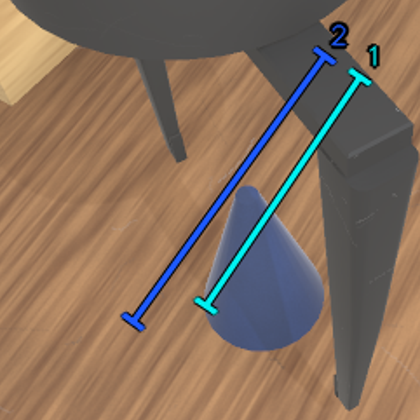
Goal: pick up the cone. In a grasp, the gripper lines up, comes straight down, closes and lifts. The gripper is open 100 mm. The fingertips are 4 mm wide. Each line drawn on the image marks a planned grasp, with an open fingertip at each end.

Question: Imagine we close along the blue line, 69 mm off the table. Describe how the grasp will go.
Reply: The fingers miss it, and close on air.
